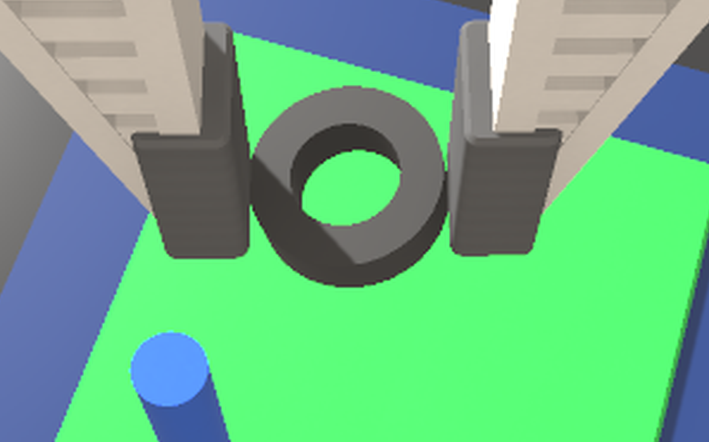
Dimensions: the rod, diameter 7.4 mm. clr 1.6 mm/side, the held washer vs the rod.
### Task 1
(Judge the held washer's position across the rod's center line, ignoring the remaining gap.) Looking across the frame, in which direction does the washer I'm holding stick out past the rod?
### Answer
To the right.

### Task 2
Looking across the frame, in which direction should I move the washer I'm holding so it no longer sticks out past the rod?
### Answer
To the left.

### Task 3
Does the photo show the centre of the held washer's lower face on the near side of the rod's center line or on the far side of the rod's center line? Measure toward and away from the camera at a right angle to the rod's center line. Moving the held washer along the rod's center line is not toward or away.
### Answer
far side

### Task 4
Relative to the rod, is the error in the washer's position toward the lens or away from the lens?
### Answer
Away from the lens

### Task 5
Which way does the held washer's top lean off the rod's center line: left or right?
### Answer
left

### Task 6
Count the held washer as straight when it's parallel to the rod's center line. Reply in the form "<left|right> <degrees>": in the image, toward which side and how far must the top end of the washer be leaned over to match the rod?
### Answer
right 9

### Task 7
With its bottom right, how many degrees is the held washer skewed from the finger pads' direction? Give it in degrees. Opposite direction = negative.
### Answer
9
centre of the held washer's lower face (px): (355, 199)
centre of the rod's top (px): (169, 368)
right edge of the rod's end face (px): (207, 362)
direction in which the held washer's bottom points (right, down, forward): [0.13, 0.40, 0.90]
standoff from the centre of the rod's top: 2.6 mm
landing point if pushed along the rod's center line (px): (355, 210)
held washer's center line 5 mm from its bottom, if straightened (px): (354, 177)
